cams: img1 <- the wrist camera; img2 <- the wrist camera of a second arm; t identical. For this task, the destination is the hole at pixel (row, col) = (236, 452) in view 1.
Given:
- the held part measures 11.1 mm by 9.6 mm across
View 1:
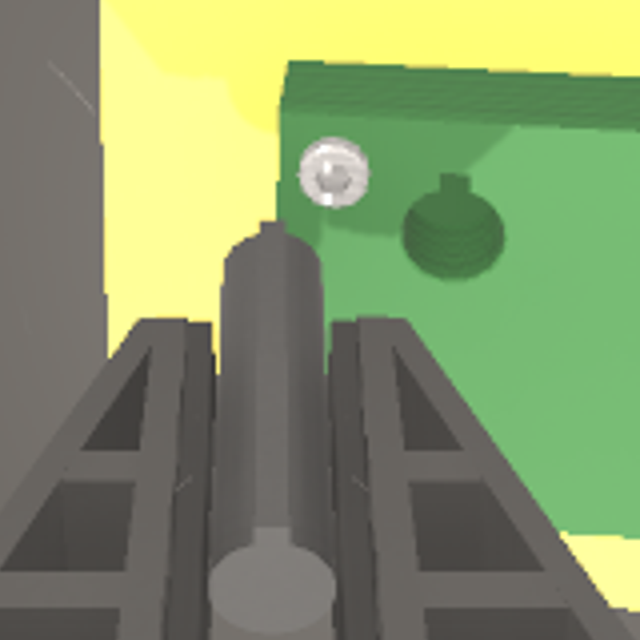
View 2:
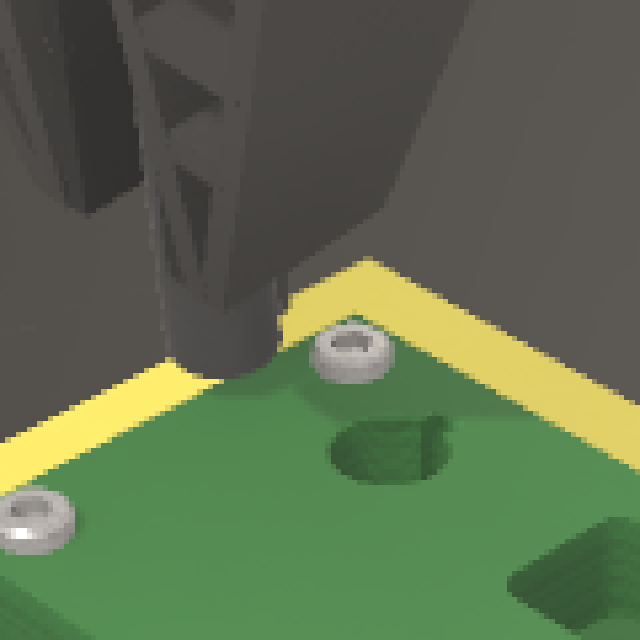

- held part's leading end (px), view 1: (271, 272)
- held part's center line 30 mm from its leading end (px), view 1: (271, 545)
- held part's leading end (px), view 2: (224, 339)
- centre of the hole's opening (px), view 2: (389, 449)
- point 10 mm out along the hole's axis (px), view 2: (387, 344)
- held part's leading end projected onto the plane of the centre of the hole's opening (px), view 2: (226, 378)
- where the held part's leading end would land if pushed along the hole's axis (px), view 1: (275, 249)
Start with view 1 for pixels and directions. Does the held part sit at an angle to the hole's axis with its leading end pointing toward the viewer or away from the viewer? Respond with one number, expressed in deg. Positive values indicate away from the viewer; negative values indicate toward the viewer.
-8
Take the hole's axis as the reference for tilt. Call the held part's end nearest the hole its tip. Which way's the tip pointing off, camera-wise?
Toward the camera.
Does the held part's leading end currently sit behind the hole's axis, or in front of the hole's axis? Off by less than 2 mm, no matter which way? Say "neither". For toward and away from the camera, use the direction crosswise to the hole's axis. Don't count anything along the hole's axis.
behind
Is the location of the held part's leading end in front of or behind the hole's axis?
behind
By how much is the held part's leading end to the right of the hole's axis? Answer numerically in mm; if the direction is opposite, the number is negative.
-17.0
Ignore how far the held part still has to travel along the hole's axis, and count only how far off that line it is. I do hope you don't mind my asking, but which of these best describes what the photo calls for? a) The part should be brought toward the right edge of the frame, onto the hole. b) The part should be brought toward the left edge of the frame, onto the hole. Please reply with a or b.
a
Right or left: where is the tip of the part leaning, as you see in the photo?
left
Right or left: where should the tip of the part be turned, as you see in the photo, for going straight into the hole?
right
